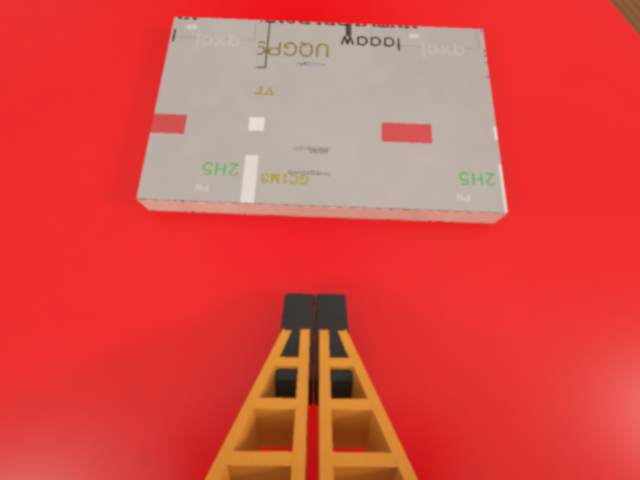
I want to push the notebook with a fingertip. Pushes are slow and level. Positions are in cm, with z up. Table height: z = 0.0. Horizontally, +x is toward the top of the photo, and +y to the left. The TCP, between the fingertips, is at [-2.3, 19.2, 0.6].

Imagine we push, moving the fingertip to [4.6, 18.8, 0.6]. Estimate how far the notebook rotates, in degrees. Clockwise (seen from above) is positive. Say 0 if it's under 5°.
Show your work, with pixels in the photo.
The push goes from [315, 306] to [324, 126].
In the photo, it goes mostly up.
The center of mass is at [325, 115].
The push's line passes through the center of mass.
Pushing up, through the center of mass, slides it with almost no turn.
Answer: 0
